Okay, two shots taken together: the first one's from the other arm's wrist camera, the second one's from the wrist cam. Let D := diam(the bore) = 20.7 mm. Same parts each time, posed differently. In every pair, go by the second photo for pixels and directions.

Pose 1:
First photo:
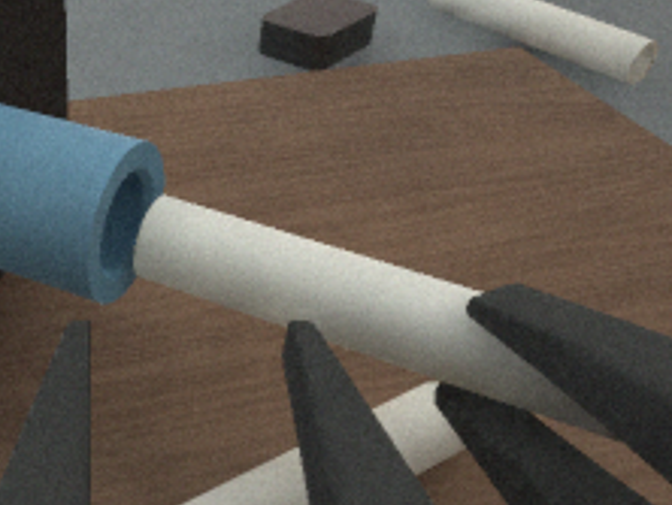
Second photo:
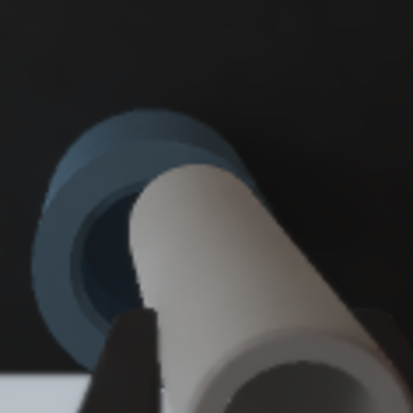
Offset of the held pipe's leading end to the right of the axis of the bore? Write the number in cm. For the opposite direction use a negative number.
+0.50
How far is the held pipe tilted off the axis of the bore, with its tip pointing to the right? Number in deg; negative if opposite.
-2
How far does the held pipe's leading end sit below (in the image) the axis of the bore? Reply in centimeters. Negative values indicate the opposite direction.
-0.54
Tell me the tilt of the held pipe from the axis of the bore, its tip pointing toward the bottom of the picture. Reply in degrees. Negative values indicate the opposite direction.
0
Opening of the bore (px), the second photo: (157,267)
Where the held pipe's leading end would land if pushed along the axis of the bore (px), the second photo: (195,228)
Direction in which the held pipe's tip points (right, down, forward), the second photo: [0.00, -0.24, 0.97]

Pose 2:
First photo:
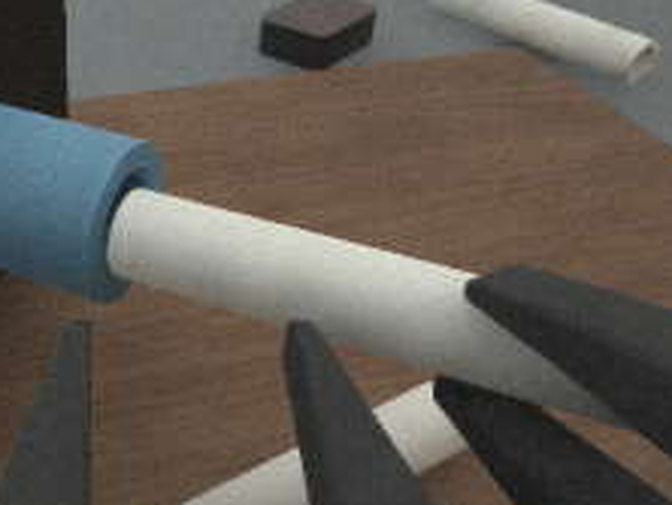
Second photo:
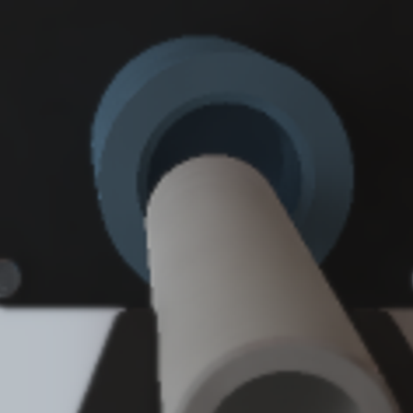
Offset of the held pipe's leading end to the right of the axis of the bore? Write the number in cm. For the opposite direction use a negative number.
-0.18
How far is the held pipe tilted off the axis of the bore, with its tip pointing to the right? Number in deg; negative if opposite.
+2
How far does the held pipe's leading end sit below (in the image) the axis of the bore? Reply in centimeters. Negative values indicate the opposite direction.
+0.50
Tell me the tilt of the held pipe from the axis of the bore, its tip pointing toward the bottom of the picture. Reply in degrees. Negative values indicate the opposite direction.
-1
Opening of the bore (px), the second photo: (225,182)
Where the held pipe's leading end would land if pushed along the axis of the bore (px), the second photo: (211,219)
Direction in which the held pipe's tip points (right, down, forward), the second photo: [0.03, -0.26, 0.97]

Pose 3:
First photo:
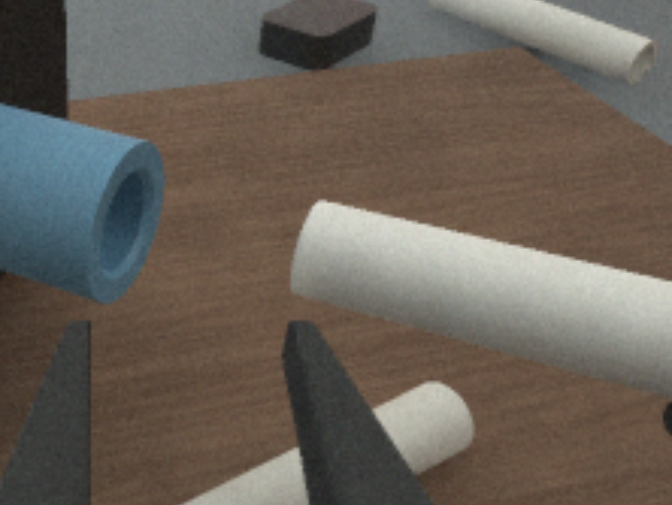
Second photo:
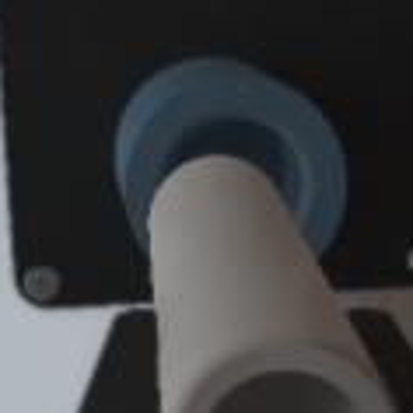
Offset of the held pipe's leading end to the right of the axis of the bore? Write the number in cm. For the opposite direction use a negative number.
-0.61
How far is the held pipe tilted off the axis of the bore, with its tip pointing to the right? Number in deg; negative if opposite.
+2
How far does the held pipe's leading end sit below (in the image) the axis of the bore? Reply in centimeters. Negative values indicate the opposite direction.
-0.01
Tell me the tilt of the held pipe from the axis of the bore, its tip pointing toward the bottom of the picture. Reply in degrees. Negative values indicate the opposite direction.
-1
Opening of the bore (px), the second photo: (235,187)
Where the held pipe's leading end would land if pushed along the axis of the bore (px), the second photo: (195,187)
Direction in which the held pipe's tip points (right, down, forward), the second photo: [0.04, -0.26, 0.97]

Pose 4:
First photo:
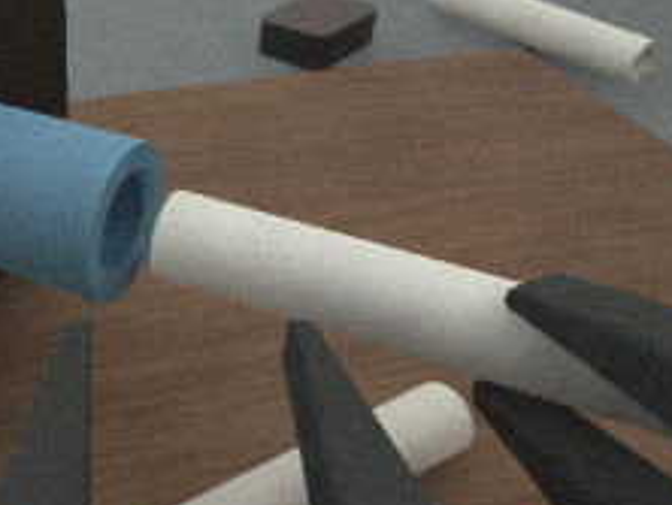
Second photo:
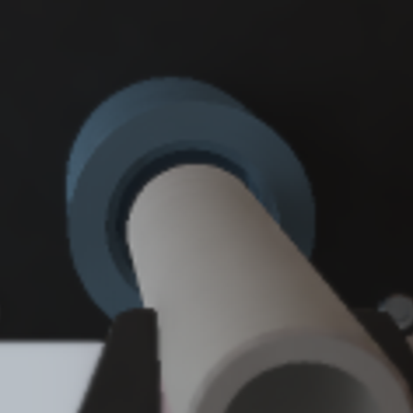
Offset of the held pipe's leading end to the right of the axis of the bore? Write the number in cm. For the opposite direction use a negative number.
-0.03
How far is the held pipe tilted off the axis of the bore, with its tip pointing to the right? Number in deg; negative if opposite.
0
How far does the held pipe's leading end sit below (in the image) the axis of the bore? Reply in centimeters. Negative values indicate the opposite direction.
-0.07
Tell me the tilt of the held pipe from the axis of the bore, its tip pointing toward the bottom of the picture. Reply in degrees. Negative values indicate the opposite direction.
0
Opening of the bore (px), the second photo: (191,226)
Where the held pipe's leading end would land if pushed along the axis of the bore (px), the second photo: (190,221)
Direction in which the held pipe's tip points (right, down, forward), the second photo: [0.00, -0.24, 0.97]

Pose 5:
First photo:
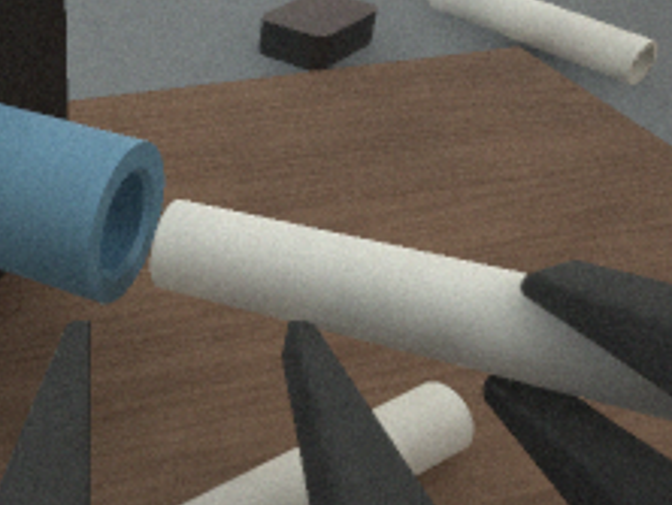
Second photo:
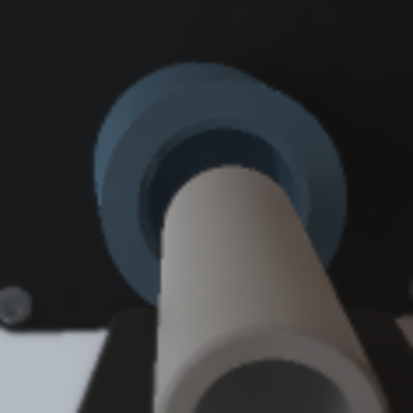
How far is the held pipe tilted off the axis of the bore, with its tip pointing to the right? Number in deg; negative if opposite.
+4
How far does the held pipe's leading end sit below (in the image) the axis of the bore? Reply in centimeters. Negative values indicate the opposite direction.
+0.24
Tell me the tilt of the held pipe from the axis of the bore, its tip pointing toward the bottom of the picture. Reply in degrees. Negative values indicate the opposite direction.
0
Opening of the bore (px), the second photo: (223,204)
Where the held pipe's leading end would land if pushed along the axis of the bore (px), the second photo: (223,222)
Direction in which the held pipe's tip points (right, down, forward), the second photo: [0.06, -0.23, 0.97]
